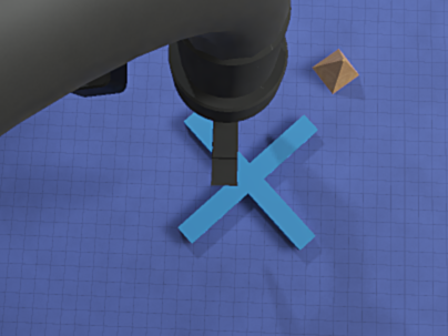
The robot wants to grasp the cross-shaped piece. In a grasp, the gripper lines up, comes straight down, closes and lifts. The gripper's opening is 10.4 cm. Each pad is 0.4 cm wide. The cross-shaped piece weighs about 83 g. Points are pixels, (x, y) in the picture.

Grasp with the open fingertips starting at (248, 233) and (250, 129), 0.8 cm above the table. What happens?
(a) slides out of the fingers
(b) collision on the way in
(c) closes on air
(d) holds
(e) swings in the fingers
d
